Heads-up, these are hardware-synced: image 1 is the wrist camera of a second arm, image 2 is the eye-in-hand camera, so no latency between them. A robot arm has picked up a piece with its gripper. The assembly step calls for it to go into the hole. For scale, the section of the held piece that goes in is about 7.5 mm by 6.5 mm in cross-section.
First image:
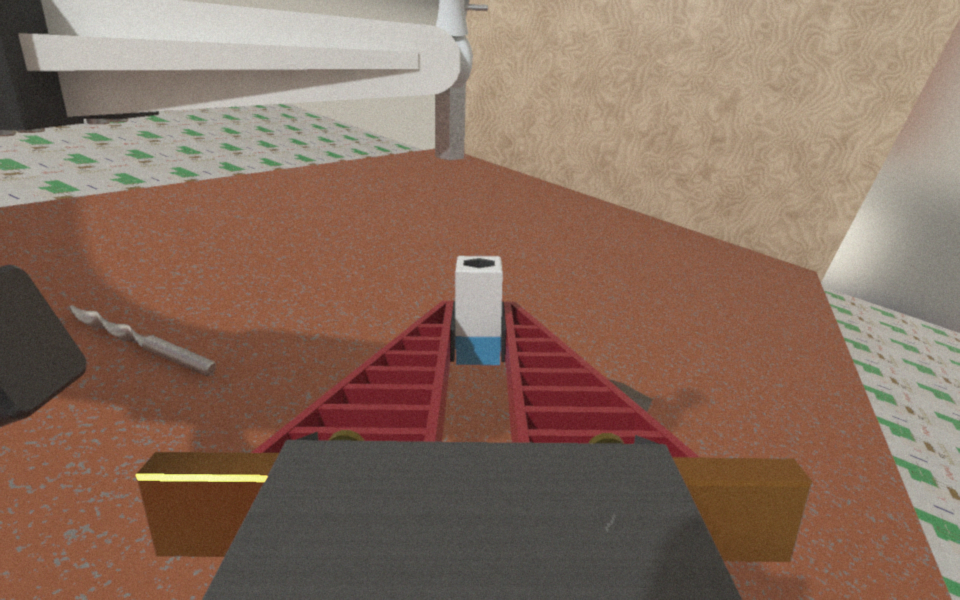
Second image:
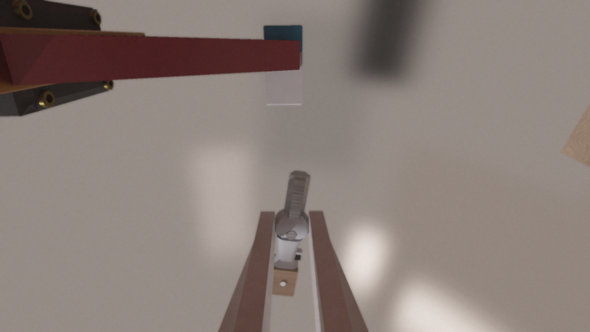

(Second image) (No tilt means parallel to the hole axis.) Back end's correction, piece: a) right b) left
a

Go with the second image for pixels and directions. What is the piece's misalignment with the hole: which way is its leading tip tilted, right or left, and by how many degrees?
Right, 8.8 degrees

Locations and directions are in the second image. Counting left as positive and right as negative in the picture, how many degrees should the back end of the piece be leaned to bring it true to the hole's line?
-8.8°

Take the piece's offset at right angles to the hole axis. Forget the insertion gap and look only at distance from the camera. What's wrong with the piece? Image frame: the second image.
Too close to the camera.

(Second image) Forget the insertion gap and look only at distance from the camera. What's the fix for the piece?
Move it away from the camera.

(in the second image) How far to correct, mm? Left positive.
5 mm

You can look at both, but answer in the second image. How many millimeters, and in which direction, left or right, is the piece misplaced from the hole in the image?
5 mm, right

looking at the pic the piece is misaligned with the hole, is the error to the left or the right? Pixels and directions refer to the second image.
to the right
